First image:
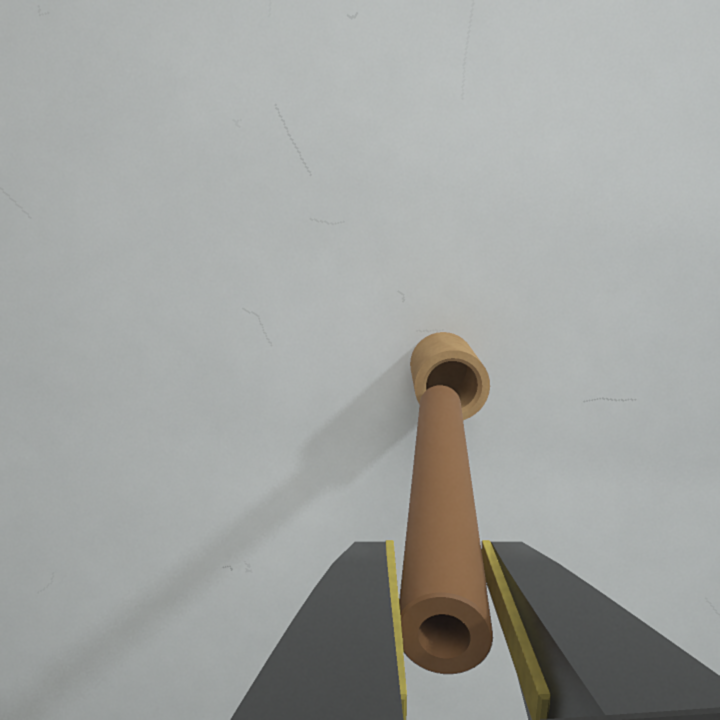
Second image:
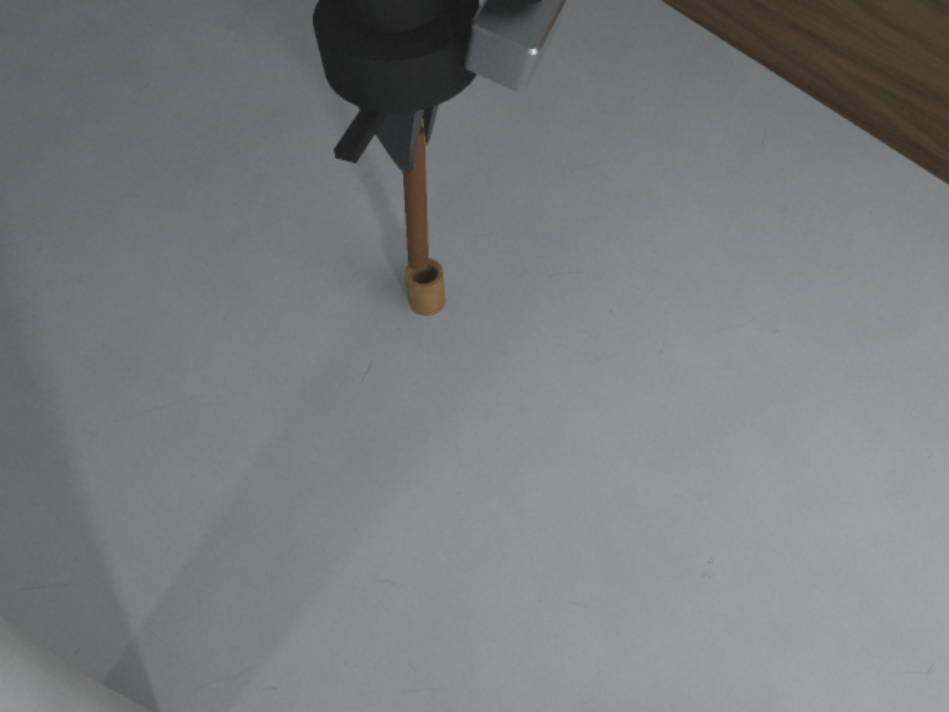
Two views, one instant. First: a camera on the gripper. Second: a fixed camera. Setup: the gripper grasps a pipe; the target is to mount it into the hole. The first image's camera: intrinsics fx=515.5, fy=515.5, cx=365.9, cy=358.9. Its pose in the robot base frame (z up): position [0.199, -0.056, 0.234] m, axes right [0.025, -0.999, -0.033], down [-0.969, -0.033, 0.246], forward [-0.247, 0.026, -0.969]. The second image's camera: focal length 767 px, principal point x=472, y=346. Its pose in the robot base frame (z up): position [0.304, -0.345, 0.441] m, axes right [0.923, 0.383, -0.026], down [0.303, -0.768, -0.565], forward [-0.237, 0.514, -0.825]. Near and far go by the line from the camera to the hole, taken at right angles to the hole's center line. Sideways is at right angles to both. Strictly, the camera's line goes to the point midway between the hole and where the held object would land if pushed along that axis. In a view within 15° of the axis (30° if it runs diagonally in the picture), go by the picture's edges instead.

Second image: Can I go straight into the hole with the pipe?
No. Tilt the pipe's tail end 3.4° left and 4.6° toward the camera, pivoting on its leading end. Shift the pipe 2.5 mm right and 5.9 mm toward the camera. Then push it straight in.
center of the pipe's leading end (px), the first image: x=440, y=405
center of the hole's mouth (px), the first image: x=452, y=386
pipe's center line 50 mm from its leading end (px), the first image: x=441, y=478
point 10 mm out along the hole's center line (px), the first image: x=456, y=397
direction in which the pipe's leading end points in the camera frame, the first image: [0.13, -0.23, 0.96]
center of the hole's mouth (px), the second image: x=423, y=272
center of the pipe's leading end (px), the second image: x=418, y=262
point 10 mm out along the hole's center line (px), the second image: x=422, y=261
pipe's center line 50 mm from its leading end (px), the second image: x=415, y=198
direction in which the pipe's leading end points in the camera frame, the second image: [-0.02, 0.64, 0.77]
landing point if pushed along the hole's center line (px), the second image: x=418, y=265
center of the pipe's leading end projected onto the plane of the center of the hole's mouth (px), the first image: x=439, y=402
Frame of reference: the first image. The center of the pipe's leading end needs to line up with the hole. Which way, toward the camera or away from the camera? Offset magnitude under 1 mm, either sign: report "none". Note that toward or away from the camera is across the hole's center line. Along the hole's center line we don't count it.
toward
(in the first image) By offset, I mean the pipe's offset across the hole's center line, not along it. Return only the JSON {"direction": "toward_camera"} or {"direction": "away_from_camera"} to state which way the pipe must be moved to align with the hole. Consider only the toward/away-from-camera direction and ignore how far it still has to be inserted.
{"direction": "toward_camera"}
